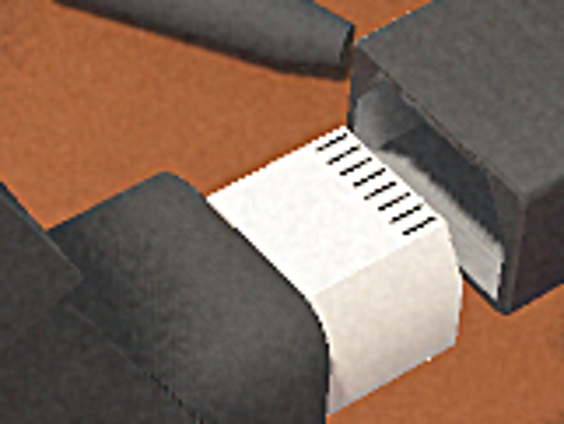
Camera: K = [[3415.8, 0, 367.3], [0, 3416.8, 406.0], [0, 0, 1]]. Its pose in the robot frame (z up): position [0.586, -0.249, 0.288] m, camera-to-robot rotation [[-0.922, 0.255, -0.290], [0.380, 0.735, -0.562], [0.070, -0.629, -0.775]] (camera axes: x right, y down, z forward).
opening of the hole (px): [428, 180]
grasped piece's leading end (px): [390, 224]
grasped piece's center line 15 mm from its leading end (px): [249, 300]
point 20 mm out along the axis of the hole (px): [239, 284]
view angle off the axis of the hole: 61°
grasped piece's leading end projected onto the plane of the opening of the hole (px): [425, 205]
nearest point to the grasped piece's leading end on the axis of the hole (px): [393, 199]
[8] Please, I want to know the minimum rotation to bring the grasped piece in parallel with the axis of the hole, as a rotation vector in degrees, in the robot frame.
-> [0, 1, 0]
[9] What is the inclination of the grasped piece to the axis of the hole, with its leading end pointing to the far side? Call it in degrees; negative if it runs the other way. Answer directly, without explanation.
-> 1
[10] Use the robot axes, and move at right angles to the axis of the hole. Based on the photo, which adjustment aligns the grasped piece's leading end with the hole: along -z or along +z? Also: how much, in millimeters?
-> 3 mm +z
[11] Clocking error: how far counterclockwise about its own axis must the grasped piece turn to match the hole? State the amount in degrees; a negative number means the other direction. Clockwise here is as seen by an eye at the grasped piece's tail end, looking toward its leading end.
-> -1
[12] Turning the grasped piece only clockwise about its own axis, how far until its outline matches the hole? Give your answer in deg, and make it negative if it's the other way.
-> 1
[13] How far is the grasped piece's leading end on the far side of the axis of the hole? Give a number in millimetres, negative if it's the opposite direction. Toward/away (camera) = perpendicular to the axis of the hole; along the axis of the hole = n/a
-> 3
